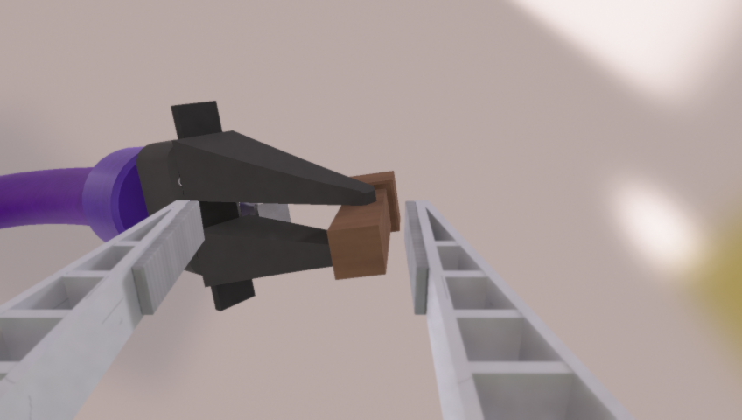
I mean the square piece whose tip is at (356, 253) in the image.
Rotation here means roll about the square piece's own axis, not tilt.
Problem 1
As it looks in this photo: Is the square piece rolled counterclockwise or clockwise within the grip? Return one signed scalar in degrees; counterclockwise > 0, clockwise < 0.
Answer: 1
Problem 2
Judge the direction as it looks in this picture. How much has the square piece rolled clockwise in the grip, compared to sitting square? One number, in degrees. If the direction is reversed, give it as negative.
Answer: -1
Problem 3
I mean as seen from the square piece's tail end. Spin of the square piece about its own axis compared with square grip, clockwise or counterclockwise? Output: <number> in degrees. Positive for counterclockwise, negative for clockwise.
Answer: -1
